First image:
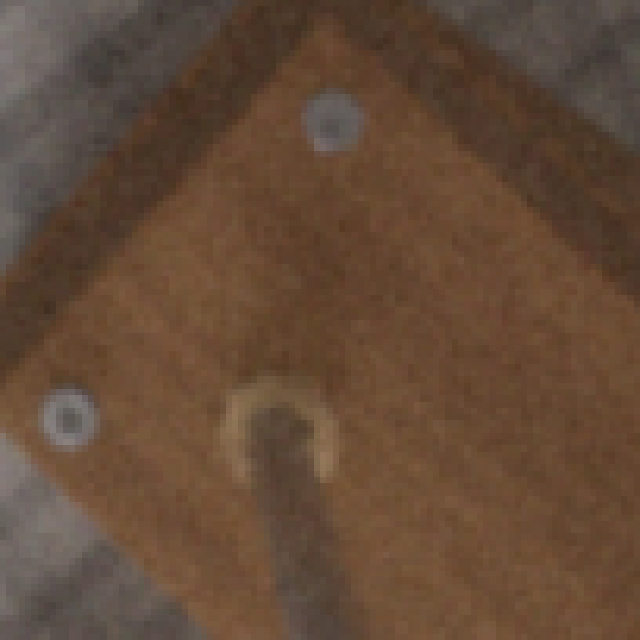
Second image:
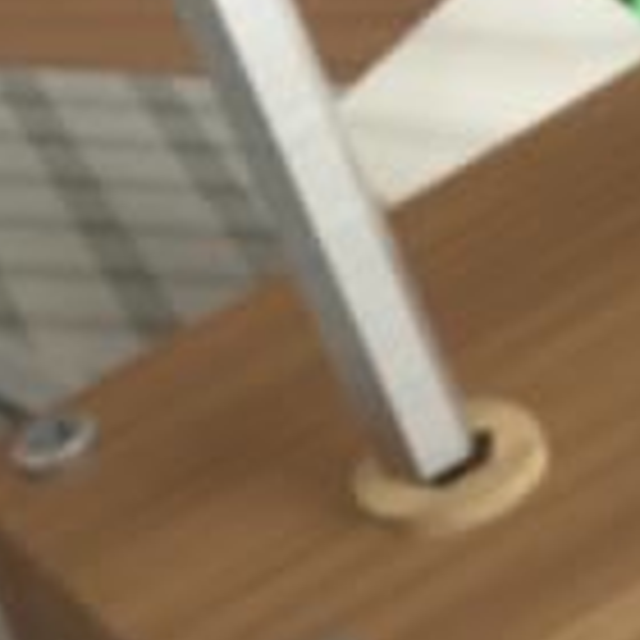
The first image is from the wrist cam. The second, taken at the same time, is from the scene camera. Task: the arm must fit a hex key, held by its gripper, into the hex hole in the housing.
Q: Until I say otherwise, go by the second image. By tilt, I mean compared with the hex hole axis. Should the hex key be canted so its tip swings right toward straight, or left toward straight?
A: Left
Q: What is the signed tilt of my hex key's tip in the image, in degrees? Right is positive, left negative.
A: 2.2°
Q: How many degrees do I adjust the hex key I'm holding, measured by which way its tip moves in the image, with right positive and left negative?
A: -2.2°
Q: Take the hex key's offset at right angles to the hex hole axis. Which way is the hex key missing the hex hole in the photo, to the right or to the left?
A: It's missing it to the left.
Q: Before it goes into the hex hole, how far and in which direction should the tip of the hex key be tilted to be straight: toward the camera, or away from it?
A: 7.3° away from the camera
